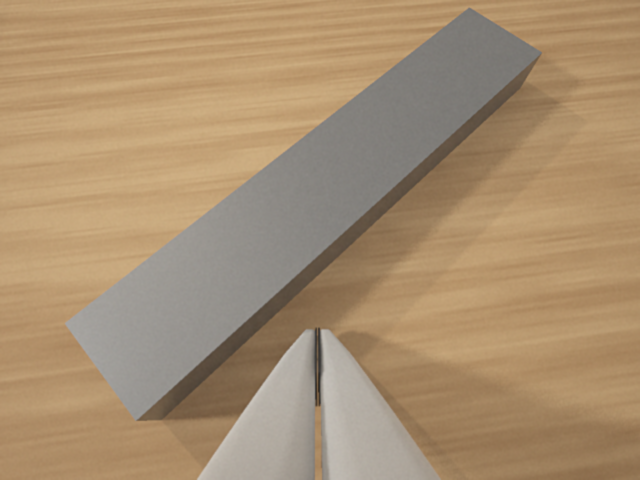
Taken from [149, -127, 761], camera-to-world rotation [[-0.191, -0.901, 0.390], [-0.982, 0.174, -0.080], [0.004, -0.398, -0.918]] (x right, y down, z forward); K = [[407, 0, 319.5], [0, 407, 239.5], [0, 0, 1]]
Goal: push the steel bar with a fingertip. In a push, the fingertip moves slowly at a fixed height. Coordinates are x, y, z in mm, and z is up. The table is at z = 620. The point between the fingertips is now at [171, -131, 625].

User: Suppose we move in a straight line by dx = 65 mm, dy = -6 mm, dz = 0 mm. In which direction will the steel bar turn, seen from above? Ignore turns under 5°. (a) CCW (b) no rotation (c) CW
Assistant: c
